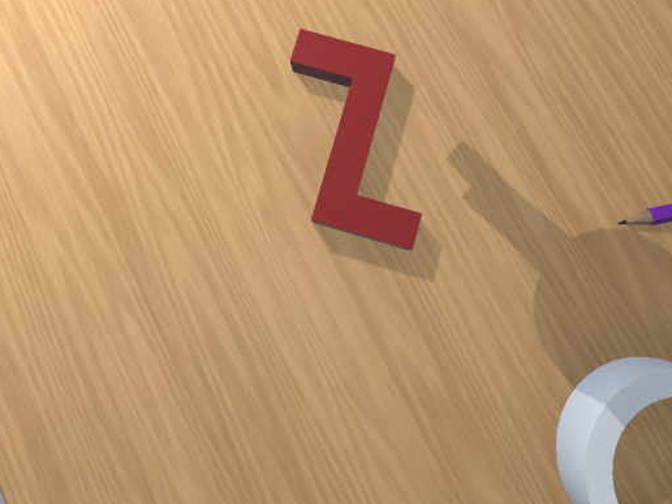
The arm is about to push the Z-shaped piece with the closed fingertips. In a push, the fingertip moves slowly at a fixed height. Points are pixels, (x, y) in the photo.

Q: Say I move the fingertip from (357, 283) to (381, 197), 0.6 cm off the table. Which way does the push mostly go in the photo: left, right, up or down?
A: up

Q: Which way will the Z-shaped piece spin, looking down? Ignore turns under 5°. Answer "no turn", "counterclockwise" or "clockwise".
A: counterclockwise
